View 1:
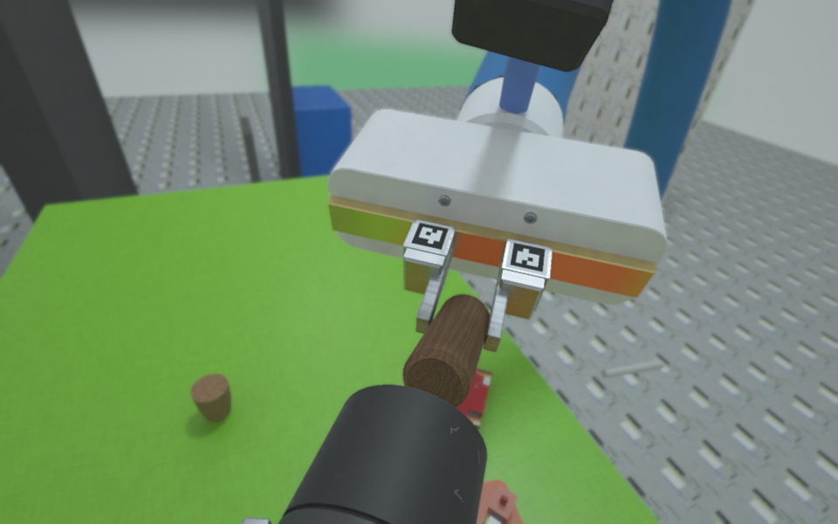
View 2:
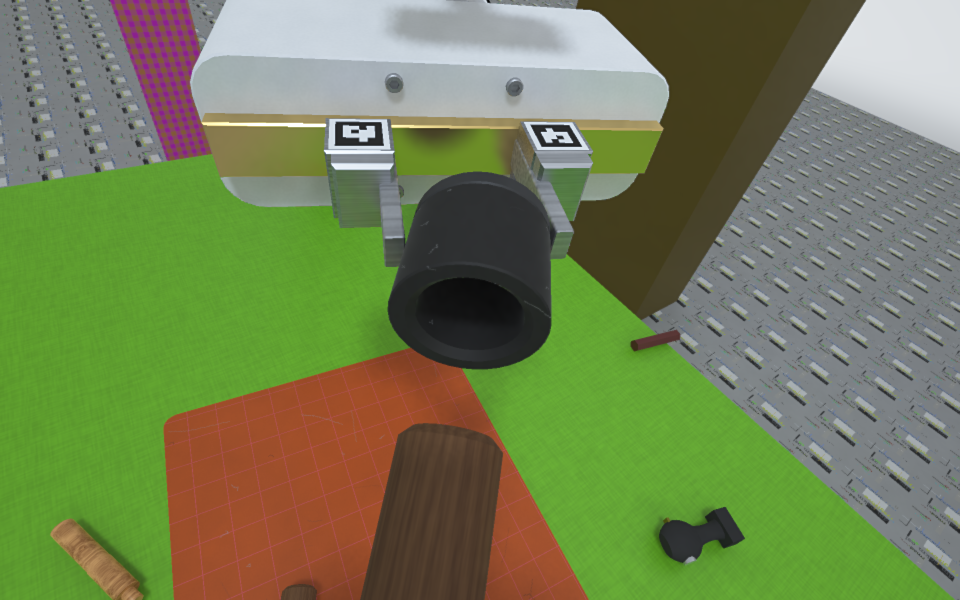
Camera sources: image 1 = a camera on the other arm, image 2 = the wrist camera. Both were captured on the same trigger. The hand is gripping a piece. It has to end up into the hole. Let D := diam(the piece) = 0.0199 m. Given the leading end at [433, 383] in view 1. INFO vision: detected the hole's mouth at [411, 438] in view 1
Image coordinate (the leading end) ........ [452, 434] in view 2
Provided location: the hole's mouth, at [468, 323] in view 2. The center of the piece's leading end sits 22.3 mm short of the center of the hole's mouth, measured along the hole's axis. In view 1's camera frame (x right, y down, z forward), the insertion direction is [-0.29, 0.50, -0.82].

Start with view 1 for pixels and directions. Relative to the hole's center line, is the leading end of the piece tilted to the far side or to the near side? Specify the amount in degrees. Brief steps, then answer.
Leading end at [433, 383]
50 mm back along its center line: [465, 316]
If it were straight, that would be at [467, 285]
The difference has a component of 26.9 px to the far side
At about 2.05 px/mm, that's 26.9 / 2.05 = 13.1 mm
Its back end leans asin(13.1 / 50) = 15° that way, so its leading end points to the near side
Answer: near side, 15 degrees

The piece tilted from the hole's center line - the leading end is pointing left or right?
left

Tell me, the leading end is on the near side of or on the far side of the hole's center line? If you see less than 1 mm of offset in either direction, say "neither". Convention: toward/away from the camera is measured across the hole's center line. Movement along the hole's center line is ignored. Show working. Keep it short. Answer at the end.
View 1: leading end at [433, 383], hole at [411, 438]
View 2: leading end at [452, 434], hole at [468, 323]
Let g be the gap along the axis, d the offset away from view 1's camera, and s the offset to the right in view 1
s ≈ 0.7 mm
In view 1 it looks 15.3 mm out along the axis: 0.84 g - 0.55 d = 15.3
In view 2 it looks 21.1 mm out along the axis: 0.77 g + 0.63 d + 0.06 s = 21.1
Solving: g = 22.3 mm, d = 6.2 mm
Answer: far side

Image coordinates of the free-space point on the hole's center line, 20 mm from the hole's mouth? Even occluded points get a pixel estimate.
[434, 374]

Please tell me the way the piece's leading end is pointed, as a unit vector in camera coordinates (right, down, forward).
[-0.28, 0.25, -0.93]

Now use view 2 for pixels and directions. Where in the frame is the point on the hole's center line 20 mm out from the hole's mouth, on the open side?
[456, 407]

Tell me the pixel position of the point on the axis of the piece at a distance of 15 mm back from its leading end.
[436, 521]

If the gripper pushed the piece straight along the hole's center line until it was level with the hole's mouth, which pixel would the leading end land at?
[465, 341]

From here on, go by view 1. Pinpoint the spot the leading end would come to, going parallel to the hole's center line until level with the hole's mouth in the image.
[409, 454]

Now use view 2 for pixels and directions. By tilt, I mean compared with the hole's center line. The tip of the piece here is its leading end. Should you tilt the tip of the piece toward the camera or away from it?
away

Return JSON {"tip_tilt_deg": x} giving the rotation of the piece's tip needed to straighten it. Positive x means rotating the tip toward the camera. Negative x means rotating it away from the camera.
{"tip_tilt_deg": -15}
